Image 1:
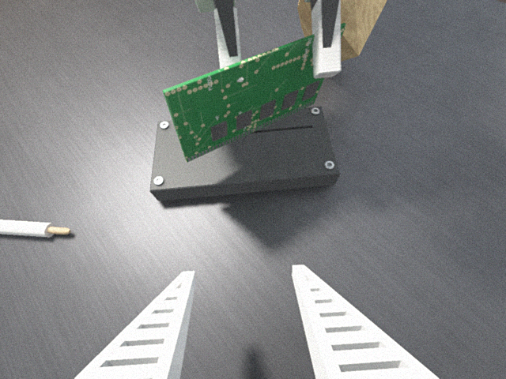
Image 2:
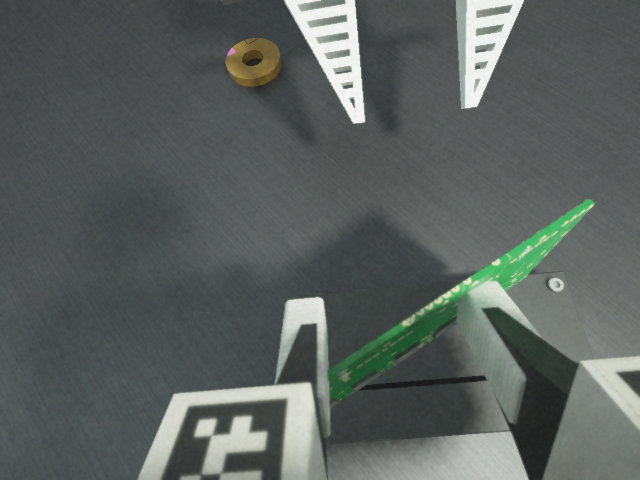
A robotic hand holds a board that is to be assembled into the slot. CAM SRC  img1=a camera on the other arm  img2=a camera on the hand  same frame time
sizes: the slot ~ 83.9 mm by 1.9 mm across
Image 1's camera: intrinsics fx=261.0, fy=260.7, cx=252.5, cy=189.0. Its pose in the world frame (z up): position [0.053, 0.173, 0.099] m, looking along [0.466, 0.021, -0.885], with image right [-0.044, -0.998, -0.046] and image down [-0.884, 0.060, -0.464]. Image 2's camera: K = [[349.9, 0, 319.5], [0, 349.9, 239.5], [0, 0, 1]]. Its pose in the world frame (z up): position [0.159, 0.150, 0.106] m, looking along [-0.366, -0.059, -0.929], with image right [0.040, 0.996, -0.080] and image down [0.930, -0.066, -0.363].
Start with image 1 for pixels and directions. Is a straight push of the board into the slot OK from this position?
Not yet. Swing the board's tail end 6.5° to the left and 5.0° away from the viewer, pivoting on its leading end. Roll it 26.7° clockwise, as seen from its tail end. Move the board 4.4 mm to the left and 11.4 mm away from the viewer. Then guide it straight in.

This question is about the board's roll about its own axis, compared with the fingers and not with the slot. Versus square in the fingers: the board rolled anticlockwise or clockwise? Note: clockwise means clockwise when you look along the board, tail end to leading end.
Anticlockwise

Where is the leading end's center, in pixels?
(254, 130)

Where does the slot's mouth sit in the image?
(247, 132)

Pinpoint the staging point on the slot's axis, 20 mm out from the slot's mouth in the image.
(244, 109)

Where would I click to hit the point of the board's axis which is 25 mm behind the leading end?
(258, 99)

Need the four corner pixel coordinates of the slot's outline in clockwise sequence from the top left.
(184, 137), (309, 125), (310, 127), (184, 139)

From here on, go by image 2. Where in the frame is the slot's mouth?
(428, 382)

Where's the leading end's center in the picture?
(417, 346)

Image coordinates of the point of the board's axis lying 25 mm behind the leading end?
(422, 331)

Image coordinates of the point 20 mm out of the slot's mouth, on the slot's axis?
(441, 383)

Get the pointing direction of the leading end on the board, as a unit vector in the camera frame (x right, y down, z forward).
[0.20, 0.43, 0.88]

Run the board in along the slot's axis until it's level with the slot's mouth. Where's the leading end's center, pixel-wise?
(410, 350)

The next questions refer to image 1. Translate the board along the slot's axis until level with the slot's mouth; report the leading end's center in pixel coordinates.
(255, 146)
